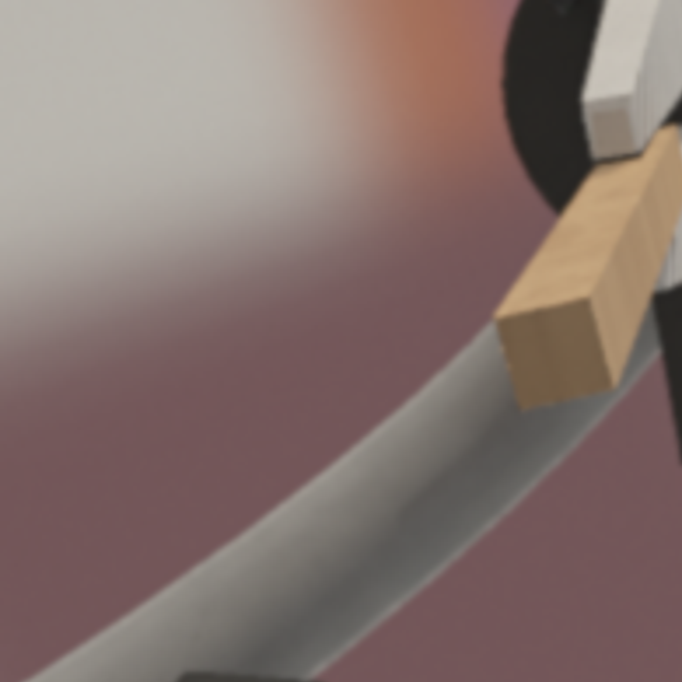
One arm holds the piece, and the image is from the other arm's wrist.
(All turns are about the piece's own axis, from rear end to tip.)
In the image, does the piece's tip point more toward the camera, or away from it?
toward
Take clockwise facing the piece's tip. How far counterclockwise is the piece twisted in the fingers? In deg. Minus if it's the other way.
4
